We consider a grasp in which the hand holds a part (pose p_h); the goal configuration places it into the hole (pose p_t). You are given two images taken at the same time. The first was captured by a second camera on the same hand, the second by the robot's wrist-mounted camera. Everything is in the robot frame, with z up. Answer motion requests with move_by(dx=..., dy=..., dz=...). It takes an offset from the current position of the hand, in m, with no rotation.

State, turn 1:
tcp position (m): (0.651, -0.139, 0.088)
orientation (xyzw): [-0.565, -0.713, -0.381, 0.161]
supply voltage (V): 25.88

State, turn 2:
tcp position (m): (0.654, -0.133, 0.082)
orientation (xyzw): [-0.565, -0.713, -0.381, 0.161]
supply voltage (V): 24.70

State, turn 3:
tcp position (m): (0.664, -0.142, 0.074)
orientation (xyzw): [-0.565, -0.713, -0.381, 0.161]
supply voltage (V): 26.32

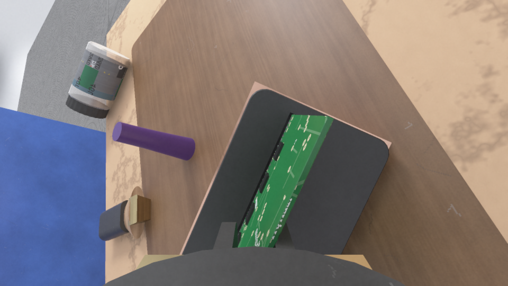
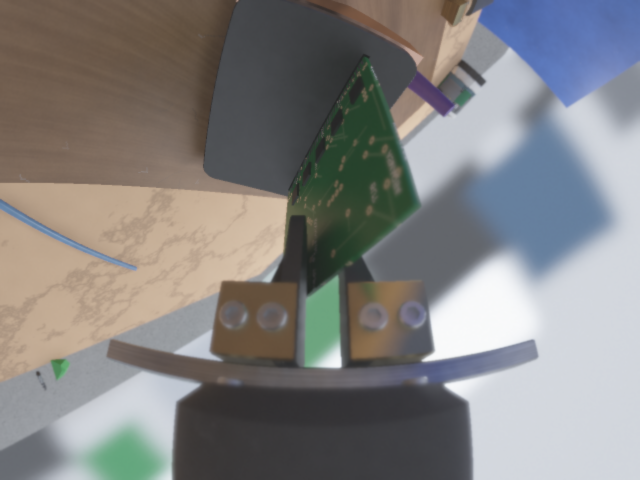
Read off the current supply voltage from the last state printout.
26.32 V
